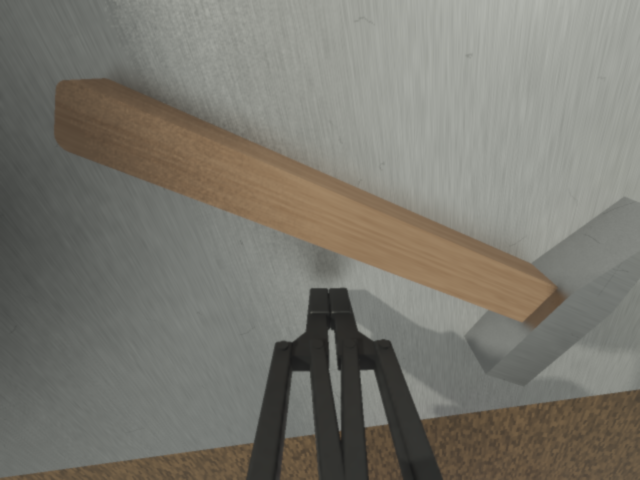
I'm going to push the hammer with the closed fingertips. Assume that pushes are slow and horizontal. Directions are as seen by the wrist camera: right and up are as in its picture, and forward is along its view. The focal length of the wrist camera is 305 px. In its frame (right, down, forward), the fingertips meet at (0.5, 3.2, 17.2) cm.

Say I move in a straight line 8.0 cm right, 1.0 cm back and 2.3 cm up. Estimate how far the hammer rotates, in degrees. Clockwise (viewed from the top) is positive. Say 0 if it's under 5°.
27

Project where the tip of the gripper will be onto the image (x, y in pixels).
(480, 256)

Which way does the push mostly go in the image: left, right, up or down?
right

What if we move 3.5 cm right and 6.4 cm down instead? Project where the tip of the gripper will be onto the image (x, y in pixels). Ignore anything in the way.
(390, 409)

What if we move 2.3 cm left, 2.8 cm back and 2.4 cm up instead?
(280, 256)
